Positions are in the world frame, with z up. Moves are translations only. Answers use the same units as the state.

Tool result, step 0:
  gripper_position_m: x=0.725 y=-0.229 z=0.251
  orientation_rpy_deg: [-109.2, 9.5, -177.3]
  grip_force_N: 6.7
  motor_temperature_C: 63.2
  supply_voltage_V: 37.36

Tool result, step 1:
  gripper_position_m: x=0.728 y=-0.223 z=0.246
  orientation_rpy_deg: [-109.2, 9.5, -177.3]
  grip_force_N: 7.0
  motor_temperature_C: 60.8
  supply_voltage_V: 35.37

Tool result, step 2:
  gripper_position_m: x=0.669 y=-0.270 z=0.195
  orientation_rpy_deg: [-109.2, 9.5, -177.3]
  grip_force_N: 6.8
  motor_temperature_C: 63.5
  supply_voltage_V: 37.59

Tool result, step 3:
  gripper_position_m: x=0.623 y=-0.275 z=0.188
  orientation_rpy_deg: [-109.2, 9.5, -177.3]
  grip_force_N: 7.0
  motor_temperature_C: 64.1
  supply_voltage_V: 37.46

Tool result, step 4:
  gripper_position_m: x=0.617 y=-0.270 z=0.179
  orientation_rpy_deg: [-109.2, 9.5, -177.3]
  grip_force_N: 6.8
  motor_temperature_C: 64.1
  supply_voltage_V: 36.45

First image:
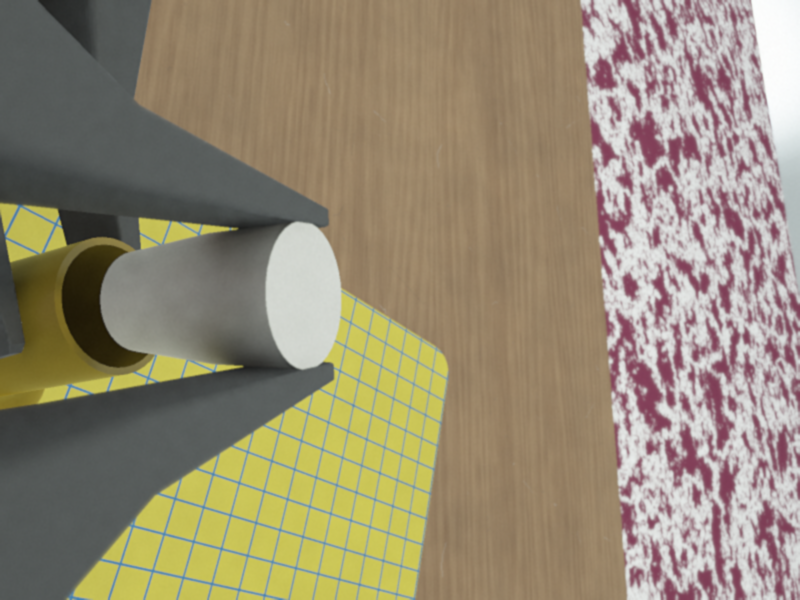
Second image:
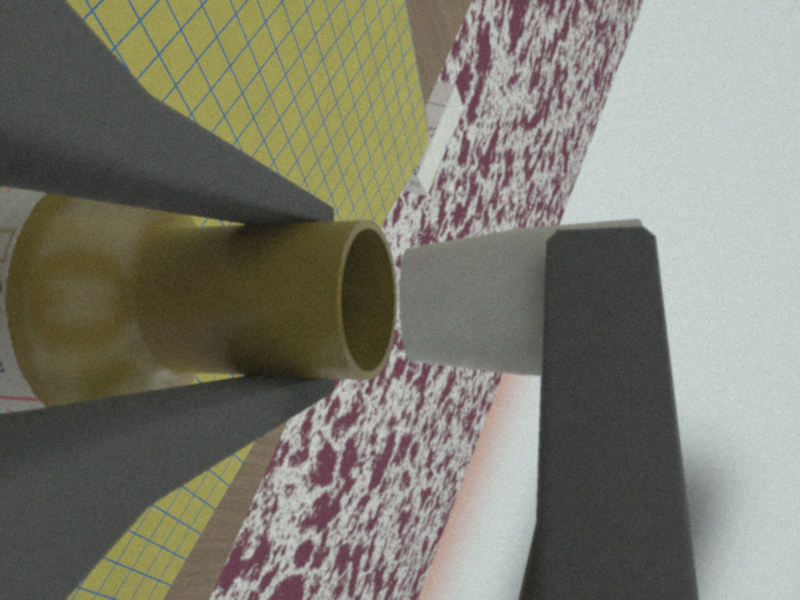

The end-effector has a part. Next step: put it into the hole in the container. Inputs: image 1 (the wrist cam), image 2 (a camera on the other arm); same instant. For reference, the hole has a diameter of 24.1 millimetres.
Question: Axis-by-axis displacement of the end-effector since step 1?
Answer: x=-0.111 y=-0.047 z=-0.067
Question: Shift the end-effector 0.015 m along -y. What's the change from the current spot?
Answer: x=0.000 y=-0.015 z=0.000
